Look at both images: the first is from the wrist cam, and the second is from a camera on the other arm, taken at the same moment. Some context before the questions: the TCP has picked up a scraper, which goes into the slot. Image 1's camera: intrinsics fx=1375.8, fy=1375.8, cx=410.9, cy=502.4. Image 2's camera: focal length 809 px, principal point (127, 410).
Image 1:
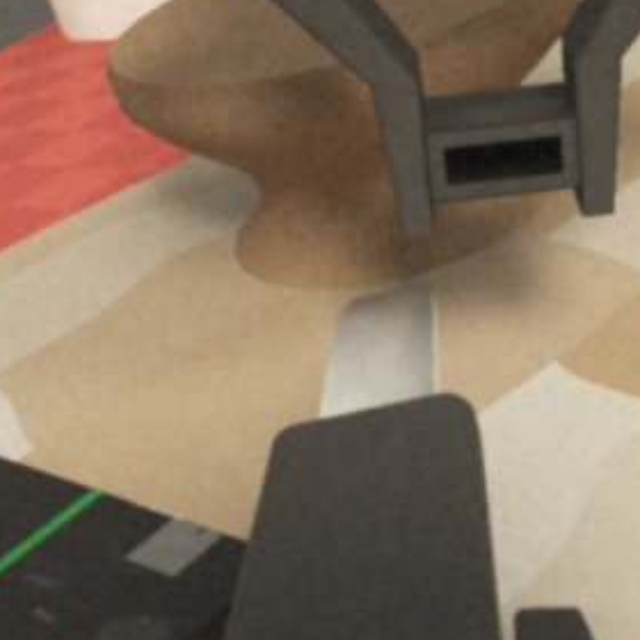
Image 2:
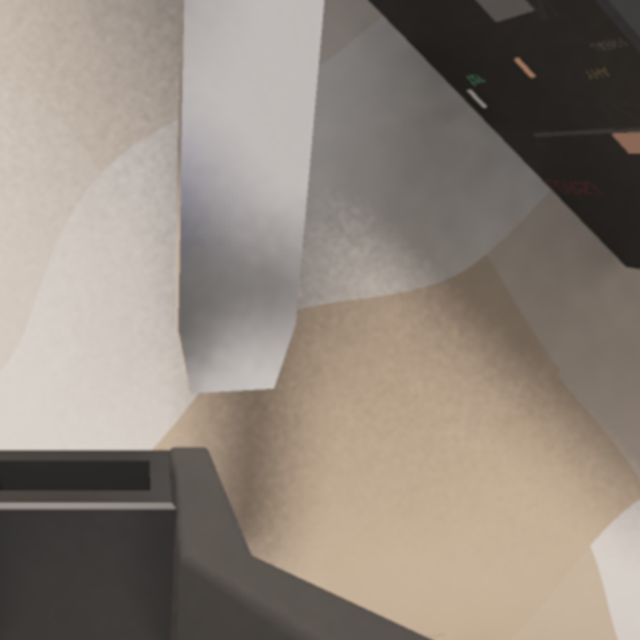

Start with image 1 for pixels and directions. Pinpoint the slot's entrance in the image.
(503, 160)
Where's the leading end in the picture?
(387, 295)
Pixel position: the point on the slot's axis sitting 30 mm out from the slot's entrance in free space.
(513, 192)
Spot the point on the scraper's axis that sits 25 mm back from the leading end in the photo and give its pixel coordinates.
(383, 356)
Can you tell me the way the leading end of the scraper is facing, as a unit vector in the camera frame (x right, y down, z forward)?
[0.01, -0.44, 0.90]
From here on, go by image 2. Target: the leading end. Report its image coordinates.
(231, 388)
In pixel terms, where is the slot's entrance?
(69, 475)
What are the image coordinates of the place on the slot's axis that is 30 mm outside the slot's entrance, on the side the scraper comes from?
(55, 165)
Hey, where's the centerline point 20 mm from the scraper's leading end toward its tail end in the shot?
(240, 214)
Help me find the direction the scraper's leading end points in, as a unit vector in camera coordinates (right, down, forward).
[0.01, 0.90, 0.44]
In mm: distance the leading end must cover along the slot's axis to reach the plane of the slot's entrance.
0.3 mm
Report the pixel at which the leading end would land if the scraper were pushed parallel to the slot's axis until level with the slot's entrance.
(231, 390)
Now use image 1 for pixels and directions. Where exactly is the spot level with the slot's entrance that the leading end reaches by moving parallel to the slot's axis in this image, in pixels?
(387, 295)
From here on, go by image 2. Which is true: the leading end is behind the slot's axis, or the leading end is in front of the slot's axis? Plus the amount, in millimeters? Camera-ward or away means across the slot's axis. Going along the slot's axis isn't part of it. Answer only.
17.2 mm behind
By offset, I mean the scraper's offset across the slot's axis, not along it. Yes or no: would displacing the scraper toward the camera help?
Yes
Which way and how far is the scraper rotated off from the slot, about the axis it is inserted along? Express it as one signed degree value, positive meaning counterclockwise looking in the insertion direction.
+7°
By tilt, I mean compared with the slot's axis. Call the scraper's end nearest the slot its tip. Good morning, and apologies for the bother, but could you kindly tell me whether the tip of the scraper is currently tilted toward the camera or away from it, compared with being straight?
Toward
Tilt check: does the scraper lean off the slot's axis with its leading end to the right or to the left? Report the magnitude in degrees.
1° right
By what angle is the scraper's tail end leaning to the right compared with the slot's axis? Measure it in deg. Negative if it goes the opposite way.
-1
